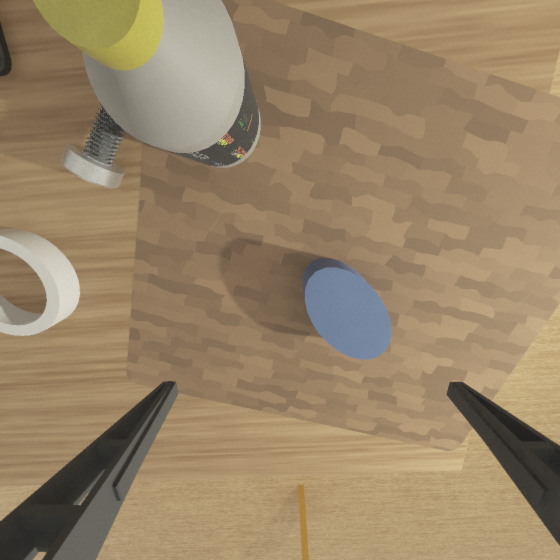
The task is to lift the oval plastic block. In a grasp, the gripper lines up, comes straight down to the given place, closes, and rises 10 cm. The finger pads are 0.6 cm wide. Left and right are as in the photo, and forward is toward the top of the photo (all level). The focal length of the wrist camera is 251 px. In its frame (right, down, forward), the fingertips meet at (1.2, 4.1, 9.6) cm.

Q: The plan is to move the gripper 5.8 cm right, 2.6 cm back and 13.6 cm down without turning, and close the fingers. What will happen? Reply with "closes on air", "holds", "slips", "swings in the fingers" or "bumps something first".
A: holds

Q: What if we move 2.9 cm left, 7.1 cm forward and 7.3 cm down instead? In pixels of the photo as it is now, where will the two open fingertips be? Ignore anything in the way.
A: (161, 191) and (343, 189)

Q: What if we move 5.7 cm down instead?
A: (215, 317) and (387, 317)

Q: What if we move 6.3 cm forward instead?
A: (150, 221) and (493, 218)

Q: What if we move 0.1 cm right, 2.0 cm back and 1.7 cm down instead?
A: (198, 394) and (417, 395)
